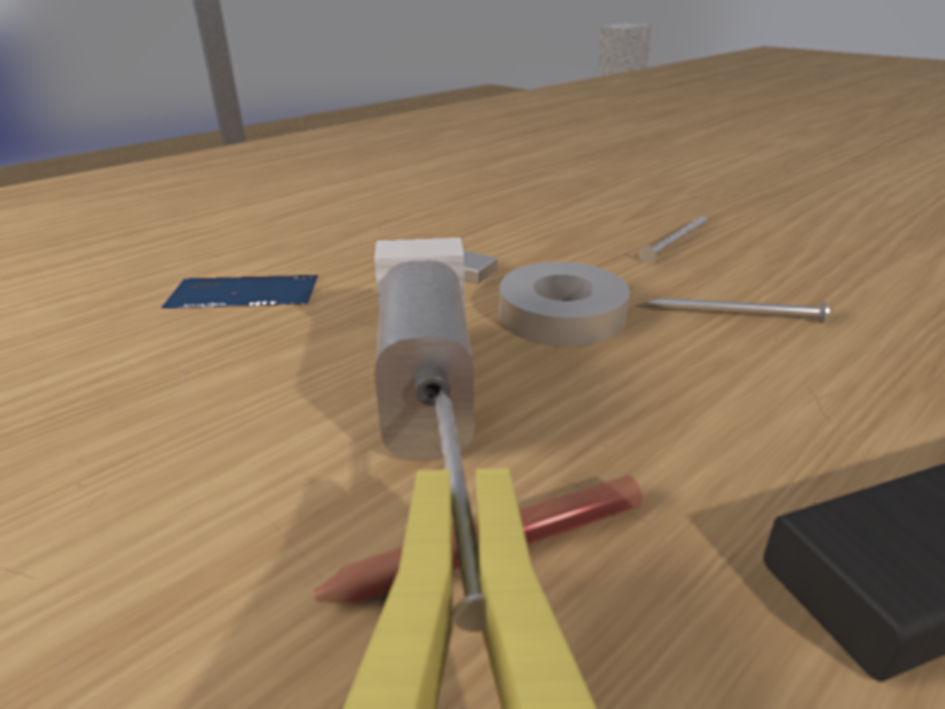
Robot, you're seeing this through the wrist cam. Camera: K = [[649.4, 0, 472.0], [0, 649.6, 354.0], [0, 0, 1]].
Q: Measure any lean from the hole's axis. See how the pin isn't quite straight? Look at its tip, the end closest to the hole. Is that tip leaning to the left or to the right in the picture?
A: Left
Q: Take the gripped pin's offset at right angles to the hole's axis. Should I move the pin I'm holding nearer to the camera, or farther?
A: I should move it farther.
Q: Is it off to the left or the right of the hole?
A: right
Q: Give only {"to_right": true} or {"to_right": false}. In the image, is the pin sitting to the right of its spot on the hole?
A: {"to_right": true}
